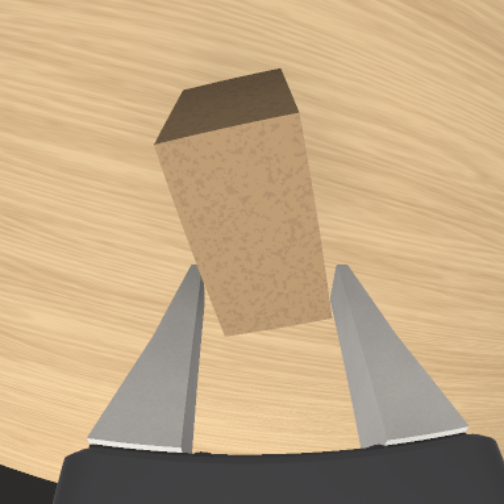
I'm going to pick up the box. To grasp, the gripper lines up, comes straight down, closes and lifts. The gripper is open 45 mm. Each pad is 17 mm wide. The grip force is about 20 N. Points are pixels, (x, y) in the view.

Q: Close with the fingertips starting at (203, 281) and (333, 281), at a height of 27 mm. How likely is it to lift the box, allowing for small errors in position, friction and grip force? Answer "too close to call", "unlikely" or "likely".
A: likely
